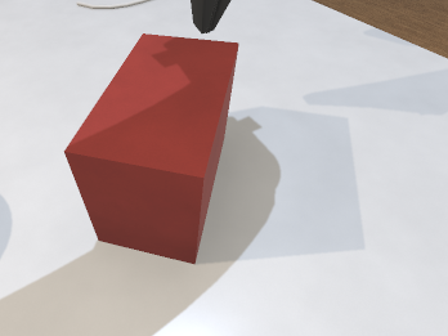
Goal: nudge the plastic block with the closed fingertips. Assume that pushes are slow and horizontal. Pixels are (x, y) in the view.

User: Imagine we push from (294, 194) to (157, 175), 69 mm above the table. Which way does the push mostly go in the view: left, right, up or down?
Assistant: left

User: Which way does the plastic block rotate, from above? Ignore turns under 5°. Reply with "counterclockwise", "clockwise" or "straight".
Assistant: clockwise
